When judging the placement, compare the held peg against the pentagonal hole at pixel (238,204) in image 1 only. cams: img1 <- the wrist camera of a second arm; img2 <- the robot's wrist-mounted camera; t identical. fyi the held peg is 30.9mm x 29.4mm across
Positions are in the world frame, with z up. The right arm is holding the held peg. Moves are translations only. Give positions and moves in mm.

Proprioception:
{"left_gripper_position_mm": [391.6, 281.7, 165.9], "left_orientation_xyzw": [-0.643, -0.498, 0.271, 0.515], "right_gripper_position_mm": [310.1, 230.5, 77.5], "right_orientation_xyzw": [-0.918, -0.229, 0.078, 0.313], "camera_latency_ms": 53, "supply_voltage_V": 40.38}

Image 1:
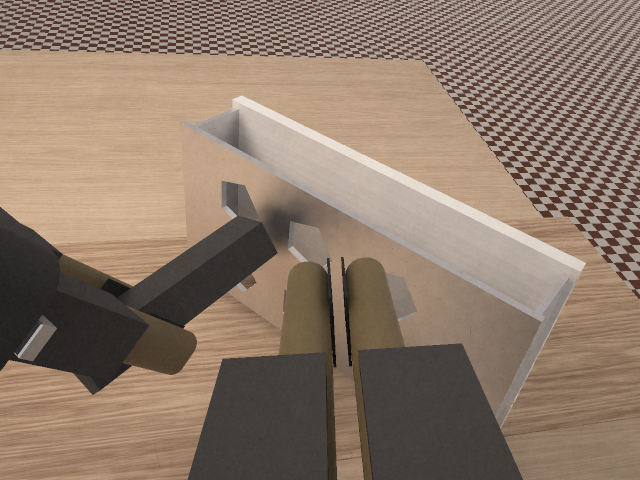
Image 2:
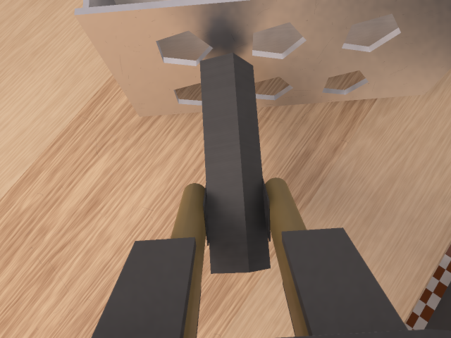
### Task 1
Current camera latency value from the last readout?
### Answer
53 ms
